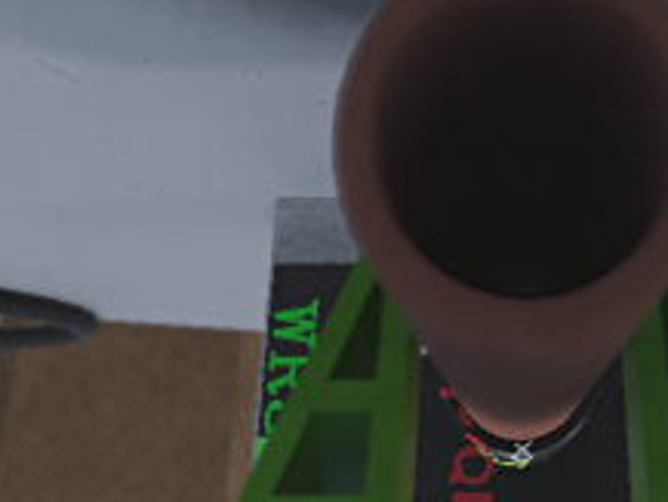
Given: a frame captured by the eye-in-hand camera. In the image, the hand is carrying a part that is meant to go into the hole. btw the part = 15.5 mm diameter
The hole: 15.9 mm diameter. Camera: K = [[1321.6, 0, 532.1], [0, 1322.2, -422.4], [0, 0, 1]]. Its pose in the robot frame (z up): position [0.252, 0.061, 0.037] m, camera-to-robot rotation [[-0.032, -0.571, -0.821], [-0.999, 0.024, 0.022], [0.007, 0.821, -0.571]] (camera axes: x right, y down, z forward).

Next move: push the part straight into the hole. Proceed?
Yes. It's lined up and straight, so push it straight in.
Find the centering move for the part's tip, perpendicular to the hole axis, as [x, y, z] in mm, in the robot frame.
[0.0, 0.0, 0.0]
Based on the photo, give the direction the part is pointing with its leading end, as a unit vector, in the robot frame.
[-1.00, 0.04, -0.01]
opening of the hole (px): (520, 358)
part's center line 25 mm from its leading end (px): (520, 333)
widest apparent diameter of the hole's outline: 165 px
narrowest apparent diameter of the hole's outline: 141 px
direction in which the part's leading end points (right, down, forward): [-0.01, 0.57, 0.82]
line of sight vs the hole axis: 4 degrees
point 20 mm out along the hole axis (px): (519, 341)
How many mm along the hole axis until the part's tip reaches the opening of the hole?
Hard to tell from nearly end-on: probably 0 to 9 mm. A side view would help.
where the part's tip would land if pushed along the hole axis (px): (520, 358)
